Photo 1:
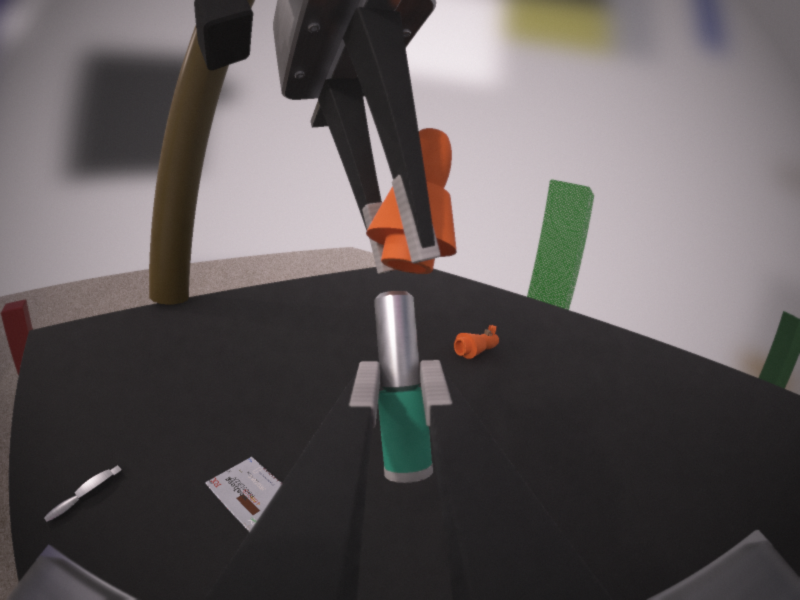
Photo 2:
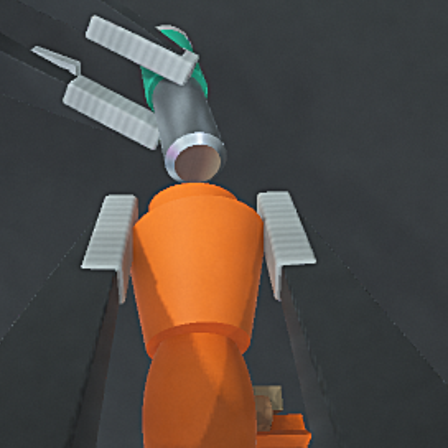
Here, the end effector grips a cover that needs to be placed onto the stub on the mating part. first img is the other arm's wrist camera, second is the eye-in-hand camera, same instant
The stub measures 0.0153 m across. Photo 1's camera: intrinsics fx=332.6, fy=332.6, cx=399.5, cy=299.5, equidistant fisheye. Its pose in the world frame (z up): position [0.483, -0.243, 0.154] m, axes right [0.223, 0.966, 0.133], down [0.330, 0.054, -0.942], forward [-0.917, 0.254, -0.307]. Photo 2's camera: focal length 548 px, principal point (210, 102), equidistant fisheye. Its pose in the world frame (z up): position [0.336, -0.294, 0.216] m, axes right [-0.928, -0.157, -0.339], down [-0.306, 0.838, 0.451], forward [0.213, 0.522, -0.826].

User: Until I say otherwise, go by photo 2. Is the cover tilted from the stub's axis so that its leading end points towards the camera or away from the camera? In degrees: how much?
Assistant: towards, 12°
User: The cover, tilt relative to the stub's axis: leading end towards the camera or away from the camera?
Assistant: towards
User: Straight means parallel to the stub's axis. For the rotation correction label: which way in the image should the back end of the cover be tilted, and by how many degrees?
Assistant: Right, 11°
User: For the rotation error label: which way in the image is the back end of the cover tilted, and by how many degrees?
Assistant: Left, 11°
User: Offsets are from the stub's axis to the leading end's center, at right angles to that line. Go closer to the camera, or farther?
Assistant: Closer.
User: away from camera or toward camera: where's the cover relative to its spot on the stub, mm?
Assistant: away from camera, 5.0 mm
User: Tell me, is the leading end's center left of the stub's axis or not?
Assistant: yes
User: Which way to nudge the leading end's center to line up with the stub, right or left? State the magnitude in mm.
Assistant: right, 3.6 mm
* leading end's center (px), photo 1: (406, 266)
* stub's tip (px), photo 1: (393, 293)
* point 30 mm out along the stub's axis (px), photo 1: (387, 222)
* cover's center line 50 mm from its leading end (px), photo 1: (428, 160)
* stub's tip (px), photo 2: (197, 164)
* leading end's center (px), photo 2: (194, 210)
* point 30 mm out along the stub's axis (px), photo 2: (222, 248)
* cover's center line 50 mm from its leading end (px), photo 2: (199, 426)
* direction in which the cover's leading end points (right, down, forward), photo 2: [-0.04, -0.67, 0.74]
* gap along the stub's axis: 10.5 mm
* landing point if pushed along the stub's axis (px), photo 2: (187, 183)
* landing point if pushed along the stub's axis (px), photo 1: (409, 292)
